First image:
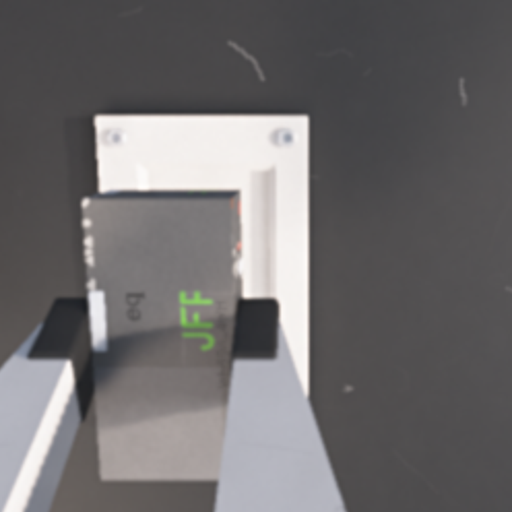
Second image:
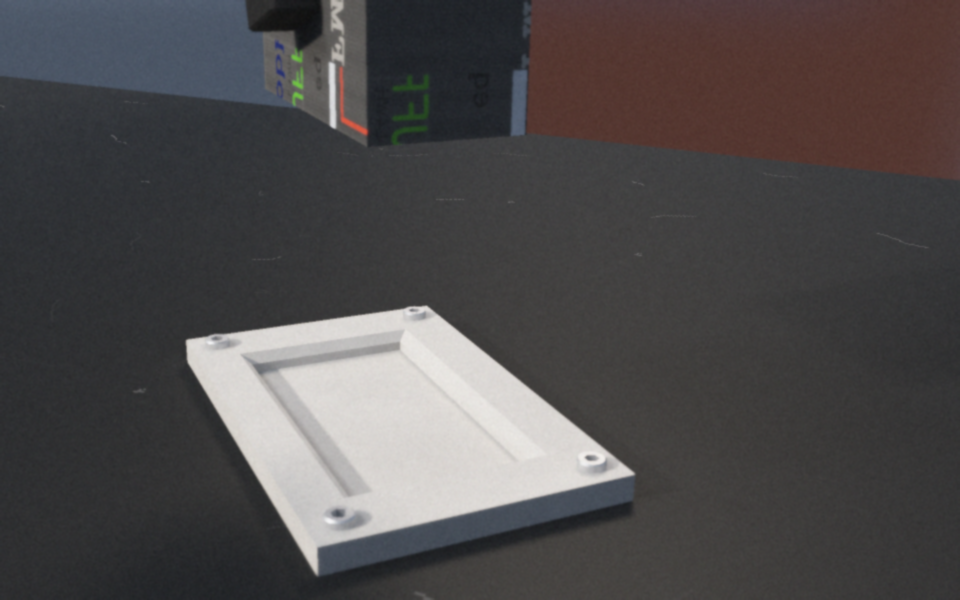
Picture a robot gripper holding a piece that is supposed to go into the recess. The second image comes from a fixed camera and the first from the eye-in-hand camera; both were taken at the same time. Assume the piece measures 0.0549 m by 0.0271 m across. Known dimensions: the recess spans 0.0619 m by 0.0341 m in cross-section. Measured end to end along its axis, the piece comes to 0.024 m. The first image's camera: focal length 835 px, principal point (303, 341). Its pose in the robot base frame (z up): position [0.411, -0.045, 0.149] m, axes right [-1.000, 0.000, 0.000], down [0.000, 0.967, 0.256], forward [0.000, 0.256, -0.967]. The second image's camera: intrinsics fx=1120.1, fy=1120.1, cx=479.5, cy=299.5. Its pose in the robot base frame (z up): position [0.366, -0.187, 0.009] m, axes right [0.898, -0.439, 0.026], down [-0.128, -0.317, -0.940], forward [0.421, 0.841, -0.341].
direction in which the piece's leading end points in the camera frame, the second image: [-0.02, 0.94, 0.34]
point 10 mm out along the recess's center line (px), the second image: (379, 352)
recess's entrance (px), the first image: (210, 281)
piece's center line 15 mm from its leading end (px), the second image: (383, 22)
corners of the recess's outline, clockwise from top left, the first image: (144, 170), (268, 170), (271, 385), (155, 385)
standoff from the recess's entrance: 57.2 mm
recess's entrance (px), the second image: (379, 399)
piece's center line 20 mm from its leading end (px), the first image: (166, 340)
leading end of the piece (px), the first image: (181, 316)
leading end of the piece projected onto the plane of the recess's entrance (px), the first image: (209, 271)
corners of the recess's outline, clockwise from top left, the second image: (251, 355), (400, 333), (532, 452), (351, 490)
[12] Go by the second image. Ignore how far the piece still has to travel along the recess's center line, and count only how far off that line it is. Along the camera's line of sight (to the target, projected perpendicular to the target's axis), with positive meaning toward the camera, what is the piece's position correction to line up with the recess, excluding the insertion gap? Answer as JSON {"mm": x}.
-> {"mm": -2.8}
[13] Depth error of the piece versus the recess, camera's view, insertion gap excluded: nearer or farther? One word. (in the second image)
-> nearer
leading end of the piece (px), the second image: (384, 109)
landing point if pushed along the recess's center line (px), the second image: (385, 406)
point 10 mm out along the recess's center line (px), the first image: (206, 288)
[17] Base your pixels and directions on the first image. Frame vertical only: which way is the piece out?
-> Toward the top
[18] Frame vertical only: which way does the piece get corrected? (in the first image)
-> Toward the bottom
